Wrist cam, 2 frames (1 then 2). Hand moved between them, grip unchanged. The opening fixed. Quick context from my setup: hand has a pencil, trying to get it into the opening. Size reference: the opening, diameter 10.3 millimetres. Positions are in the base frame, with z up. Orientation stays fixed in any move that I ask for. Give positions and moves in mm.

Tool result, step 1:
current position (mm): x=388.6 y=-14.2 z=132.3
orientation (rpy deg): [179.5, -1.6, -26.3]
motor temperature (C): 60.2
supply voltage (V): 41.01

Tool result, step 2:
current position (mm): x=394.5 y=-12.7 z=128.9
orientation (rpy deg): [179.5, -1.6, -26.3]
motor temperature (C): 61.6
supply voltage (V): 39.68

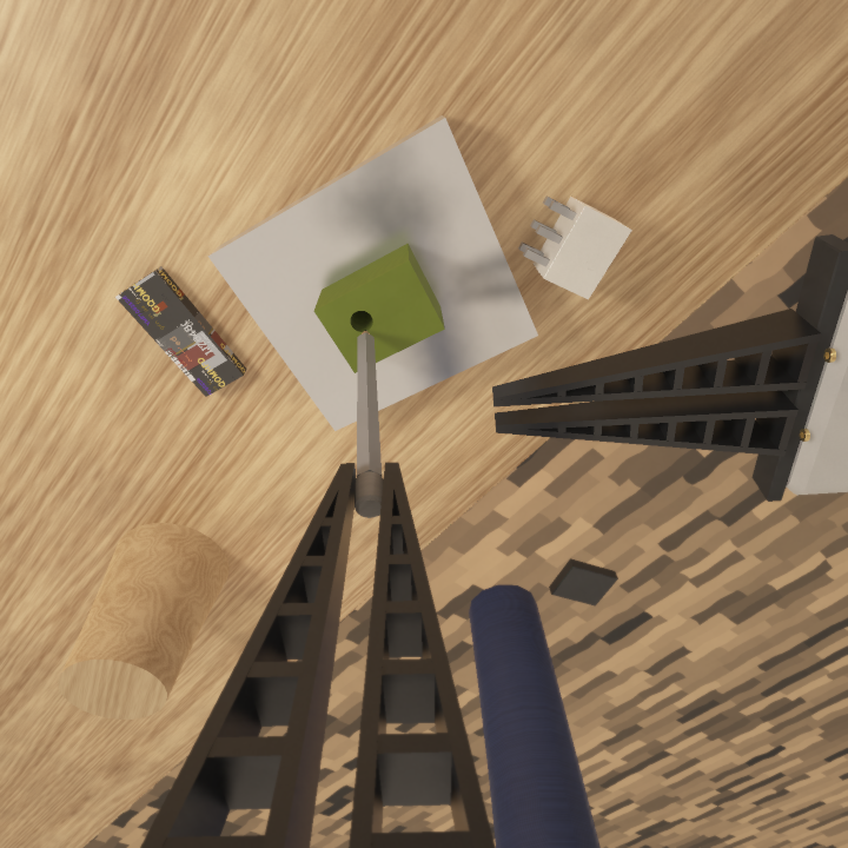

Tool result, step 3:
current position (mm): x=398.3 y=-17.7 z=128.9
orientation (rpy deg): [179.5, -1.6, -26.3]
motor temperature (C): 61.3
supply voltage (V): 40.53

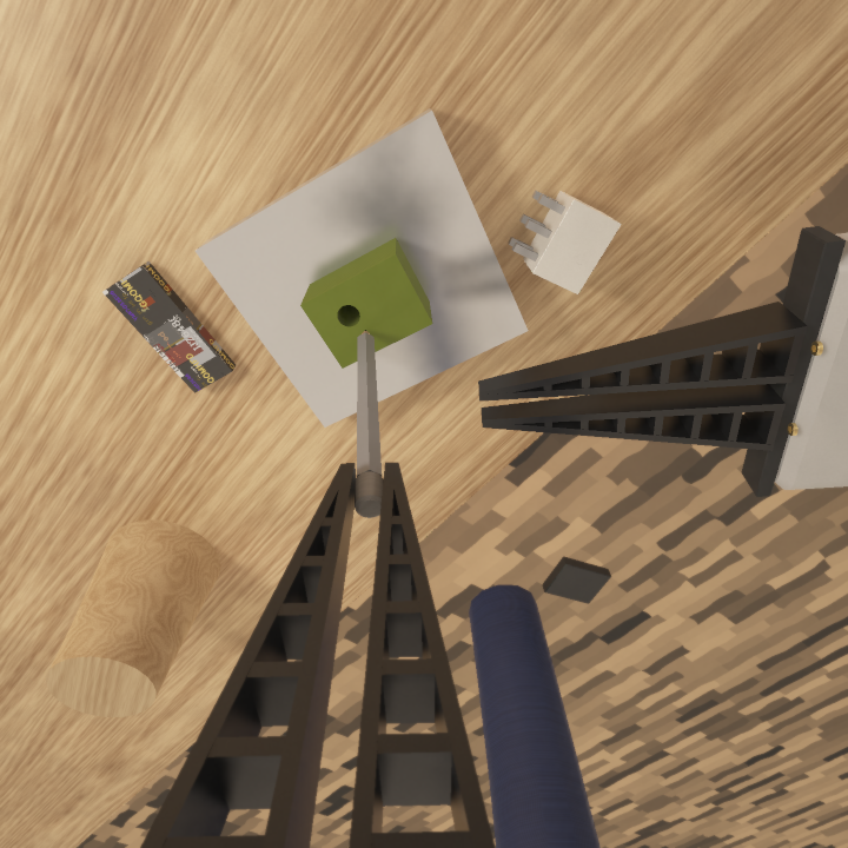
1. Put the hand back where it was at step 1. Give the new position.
x=388.6 y=-14.2 z=132.3
